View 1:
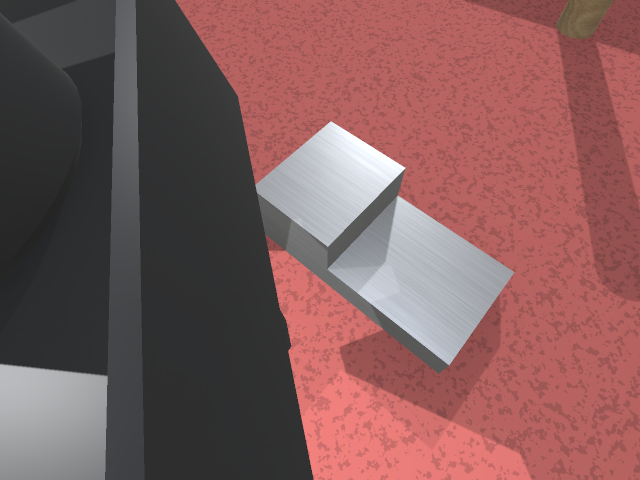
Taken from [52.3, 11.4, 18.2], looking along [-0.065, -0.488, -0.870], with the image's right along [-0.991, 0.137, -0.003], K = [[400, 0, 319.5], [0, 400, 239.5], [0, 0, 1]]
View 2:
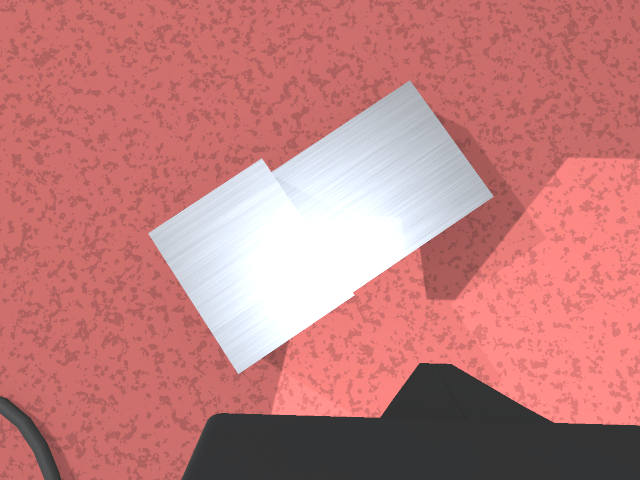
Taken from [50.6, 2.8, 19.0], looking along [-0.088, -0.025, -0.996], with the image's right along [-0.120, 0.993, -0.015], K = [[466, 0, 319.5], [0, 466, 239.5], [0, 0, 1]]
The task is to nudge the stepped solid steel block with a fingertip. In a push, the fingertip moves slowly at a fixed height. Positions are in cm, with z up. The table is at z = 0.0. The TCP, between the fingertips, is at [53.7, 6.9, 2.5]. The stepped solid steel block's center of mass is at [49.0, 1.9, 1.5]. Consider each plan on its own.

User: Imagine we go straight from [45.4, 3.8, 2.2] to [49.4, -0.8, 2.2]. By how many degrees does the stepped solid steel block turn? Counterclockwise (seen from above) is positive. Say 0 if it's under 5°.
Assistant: 27

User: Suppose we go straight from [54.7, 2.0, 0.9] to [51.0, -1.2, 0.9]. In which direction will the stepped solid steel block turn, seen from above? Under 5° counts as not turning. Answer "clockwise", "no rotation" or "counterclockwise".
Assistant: clockwise

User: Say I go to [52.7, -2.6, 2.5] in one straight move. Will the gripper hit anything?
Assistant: Yes

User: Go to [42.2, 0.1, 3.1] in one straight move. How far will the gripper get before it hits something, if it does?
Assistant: About 4.2 cm

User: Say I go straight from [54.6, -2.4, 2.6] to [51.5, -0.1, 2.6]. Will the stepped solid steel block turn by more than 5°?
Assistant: No.

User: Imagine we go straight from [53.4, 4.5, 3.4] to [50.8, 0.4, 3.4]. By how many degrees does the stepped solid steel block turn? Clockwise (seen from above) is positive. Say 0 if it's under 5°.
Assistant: 27

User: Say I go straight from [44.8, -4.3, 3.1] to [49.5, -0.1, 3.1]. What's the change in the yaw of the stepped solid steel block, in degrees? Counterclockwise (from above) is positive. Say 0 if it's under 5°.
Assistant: 23

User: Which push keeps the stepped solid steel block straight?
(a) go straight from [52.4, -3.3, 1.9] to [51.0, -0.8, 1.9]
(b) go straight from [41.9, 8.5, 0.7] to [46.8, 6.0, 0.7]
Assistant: (a)

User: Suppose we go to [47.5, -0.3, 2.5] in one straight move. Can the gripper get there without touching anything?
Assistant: No

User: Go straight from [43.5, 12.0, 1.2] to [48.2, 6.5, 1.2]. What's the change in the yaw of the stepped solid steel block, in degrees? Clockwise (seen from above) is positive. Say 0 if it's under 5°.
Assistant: 13

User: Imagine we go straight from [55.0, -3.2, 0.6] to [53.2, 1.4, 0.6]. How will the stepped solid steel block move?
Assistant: It slides, and turns counterclockwise by about 20° (seen from above).

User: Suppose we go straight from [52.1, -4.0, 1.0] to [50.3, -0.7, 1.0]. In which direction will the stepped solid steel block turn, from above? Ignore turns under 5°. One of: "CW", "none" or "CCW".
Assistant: none
